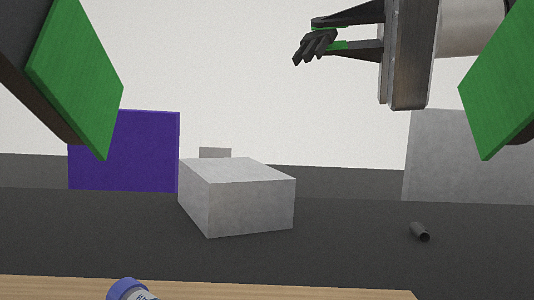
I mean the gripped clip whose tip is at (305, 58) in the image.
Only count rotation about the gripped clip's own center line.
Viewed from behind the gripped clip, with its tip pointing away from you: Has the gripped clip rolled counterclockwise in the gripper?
no
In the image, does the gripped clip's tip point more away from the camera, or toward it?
toward
